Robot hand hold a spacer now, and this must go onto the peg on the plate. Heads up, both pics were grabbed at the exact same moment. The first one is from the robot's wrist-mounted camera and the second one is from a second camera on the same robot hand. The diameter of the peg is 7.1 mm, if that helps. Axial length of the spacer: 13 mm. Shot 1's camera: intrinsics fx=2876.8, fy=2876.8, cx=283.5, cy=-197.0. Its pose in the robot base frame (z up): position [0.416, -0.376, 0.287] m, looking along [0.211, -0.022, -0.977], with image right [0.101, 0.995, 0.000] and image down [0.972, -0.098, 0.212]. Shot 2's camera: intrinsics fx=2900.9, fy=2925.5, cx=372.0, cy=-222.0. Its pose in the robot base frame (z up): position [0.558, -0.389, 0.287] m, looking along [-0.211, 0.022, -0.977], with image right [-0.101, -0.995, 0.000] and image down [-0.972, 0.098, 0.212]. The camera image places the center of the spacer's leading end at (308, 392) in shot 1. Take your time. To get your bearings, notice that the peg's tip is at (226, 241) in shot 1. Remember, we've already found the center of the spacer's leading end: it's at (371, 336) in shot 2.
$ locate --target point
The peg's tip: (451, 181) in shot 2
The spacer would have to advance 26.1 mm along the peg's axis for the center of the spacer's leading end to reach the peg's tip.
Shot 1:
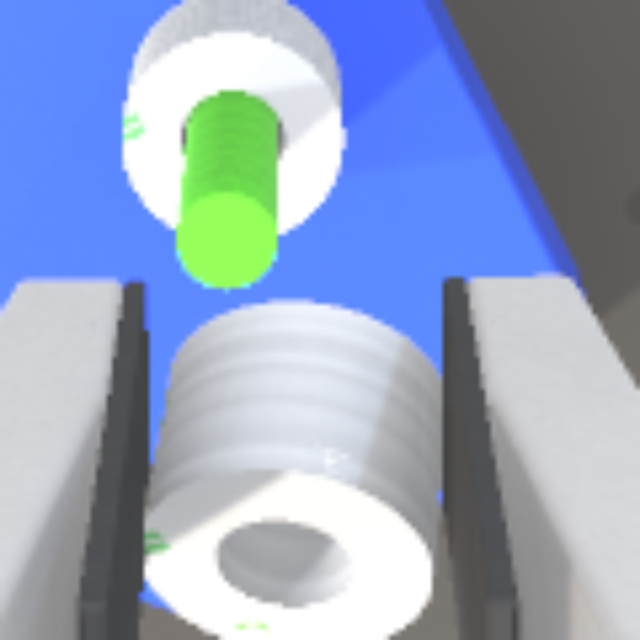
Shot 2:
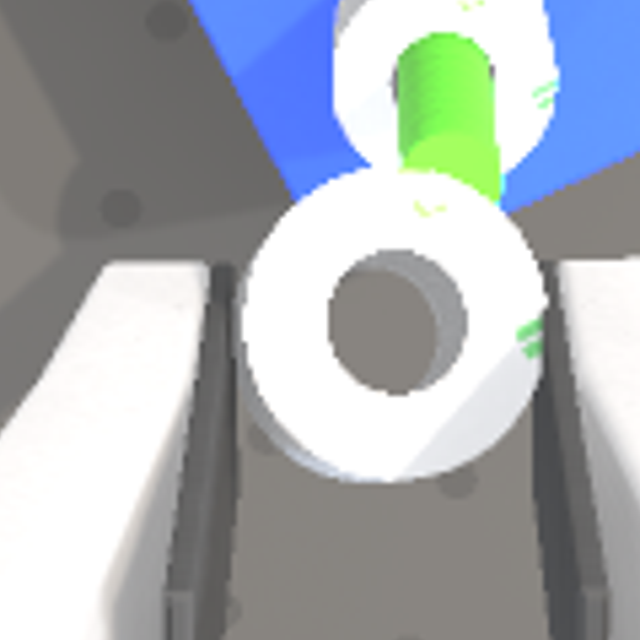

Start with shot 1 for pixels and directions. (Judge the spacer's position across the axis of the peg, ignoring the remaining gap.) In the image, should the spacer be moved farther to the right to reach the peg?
No

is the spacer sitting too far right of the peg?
yes
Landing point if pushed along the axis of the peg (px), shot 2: (371, 184)
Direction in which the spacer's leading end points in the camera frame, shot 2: [-0.12, 0.25, 0.96]
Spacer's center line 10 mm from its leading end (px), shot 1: (290, 526)
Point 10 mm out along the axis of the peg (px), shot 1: (223, 295)
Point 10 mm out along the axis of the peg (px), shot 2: (455, 235)

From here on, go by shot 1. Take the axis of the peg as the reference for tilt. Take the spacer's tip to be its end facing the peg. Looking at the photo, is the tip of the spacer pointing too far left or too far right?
It's pointing too far right.
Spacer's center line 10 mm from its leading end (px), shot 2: (391, 324)

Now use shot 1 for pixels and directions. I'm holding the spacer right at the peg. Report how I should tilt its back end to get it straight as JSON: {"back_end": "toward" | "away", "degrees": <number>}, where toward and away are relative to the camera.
{"back_end": "toward", "degrees": 27}
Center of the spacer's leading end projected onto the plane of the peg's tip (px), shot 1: (305, 238)
